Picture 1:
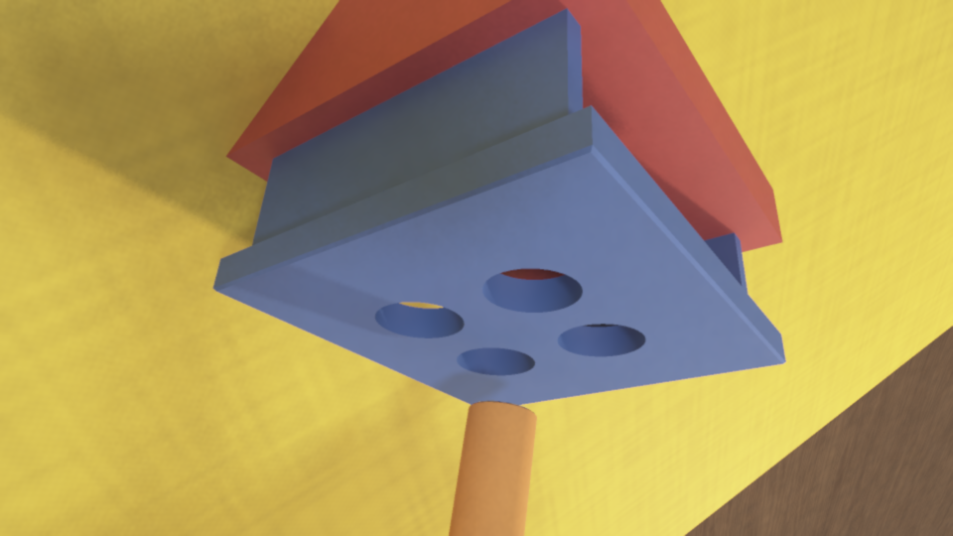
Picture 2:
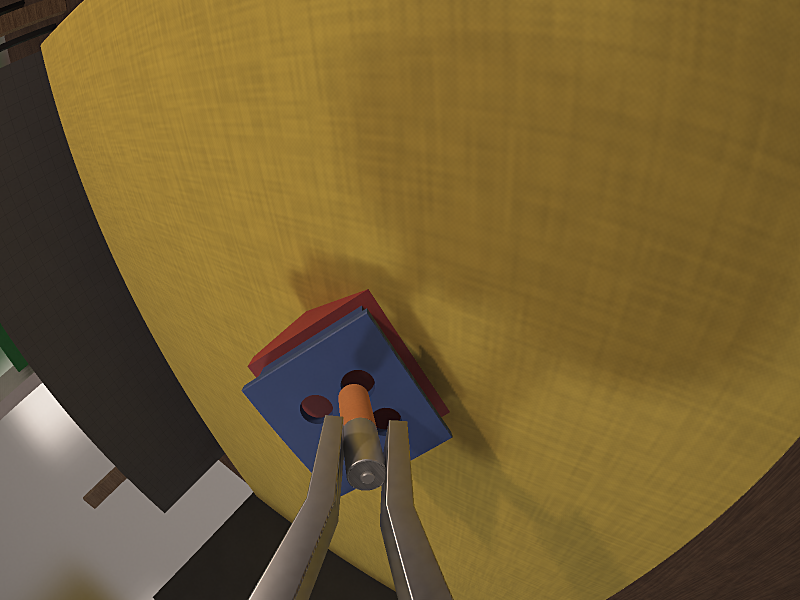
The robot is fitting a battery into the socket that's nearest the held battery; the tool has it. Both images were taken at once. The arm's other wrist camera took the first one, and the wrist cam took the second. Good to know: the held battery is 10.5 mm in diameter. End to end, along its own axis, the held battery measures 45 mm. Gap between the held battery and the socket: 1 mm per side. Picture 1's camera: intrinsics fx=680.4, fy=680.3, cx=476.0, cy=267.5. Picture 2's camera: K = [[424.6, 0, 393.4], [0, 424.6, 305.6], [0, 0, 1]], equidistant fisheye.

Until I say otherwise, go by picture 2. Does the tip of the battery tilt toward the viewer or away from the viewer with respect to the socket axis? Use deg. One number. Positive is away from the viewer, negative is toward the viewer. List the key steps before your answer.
If it were straight, the battery would be seen about 28° from end-on
It's seen about 28° from end-on
Its rear end leans 28 - 28 = 0°
So: 0
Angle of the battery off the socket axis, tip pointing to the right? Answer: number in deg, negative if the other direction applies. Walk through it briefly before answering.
Tip at (353, 397)
30 mm back along its center line: (361, 445)
If it were straight, that would be at (352, 445)
The difference has a component of 9.9 px to the right
At about 3.57 px/mm, that's 9.9 / 3.57 = 2.8 mm
Its rear end leans asin(2.8 / 30) = 5° that way, so its tip points to the left
So: -5
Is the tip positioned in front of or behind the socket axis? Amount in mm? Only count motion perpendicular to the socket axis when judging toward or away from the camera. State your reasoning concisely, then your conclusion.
Picture 2: tip at (353, 397), socket at (357, 385)
Picture 1: tip at (502, 410), socket at (495, 362)
Let g be the gap along the axis, d the offset away from picture 2's camera, and s the offset to the right in picture 2
s ≈ -1.4 mm
In picture 2 it looks 4.0 mm out along the axis: 0.44 g + 0.9 d + 0.01 s = 4.0
In picture 1 it looks 7.2 mm out along the axis: 0.94 g - 0.34 d = 7.2
Solving: g = 7.9 mm, d = 0.6 mm
So: behind, 0.6 mm
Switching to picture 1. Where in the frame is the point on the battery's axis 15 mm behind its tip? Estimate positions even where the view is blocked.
(489, 513)
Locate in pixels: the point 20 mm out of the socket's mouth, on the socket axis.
(490, 493)
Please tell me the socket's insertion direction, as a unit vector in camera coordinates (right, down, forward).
[0.05, -0.88, 0.47]
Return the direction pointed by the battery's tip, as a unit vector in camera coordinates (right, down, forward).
[0.15, -0.87, 0.46]
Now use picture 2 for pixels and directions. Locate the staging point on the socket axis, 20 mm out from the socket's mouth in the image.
(357, 412)
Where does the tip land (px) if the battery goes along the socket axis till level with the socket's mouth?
(353, 386)
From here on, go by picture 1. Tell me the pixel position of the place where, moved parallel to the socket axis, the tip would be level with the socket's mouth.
(504, 361)
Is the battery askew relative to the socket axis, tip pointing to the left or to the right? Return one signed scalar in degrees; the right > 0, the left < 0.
5
